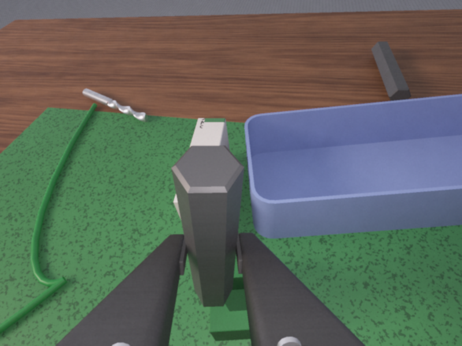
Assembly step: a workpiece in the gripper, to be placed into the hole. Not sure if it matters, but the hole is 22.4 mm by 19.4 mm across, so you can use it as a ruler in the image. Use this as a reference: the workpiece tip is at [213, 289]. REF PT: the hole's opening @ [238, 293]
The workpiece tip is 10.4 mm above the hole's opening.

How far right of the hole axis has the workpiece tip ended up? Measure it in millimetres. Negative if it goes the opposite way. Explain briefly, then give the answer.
Leading end at [213, 289], hole at [238, 293]
Gap along the axis ≈ 10.4 mm
Pushed straight in, it lands at [215, 295]
Its miss has a component of 21.9 px left
Scale that way ≈ 1.68 px/mm
Offset = 21.9 / 1.68 = 13.0 mm
So: -13.0
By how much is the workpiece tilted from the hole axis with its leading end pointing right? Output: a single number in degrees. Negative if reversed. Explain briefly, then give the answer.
Leading end at [213, 289]
50 mm back along its center line: [211, 250]
If it were straight, that would be at [198, 251]
The difference has a component of 13.3 px right
At about 2.29 px/mm, that's 13.3 / 2.29 = 5.8 mm
Its tail end leans asin(5.8 / 50) = 7° that way, so its leading end points left
So: -7
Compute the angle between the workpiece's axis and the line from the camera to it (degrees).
19
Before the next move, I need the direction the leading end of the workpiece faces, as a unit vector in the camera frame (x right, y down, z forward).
[-0.02, 0.66, 0.75]
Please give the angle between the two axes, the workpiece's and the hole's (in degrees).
7
